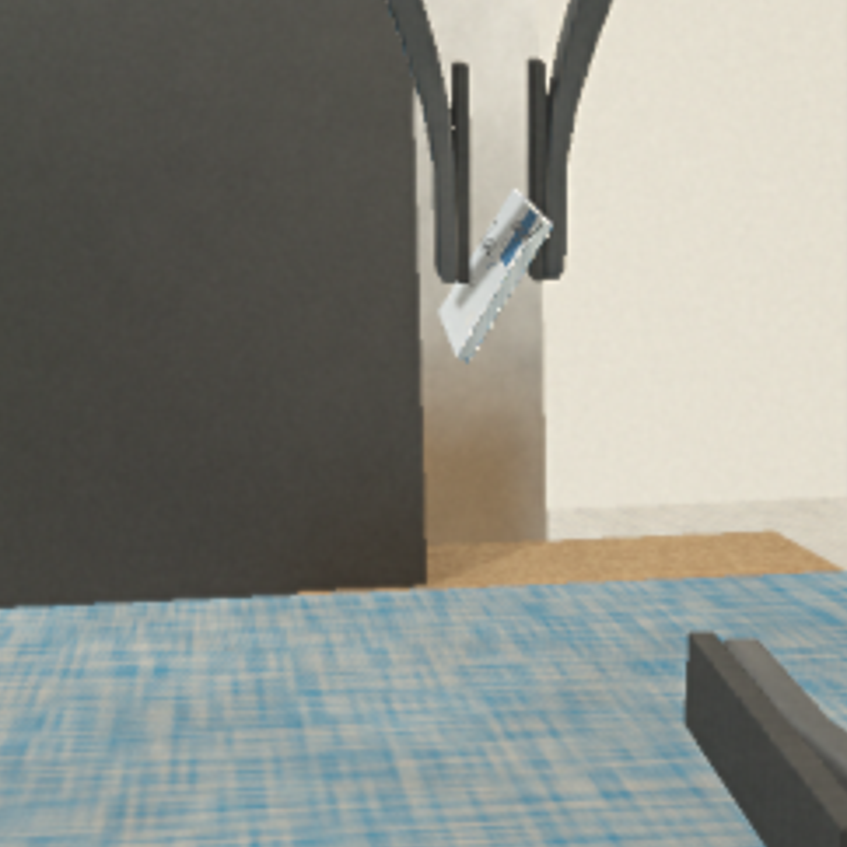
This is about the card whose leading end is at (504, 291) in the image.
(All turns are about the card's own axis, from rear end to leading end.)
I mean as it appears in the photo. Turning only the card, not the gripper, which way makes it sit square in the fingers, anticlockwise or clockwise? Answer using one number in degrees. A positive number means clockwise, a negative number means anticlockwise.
-32
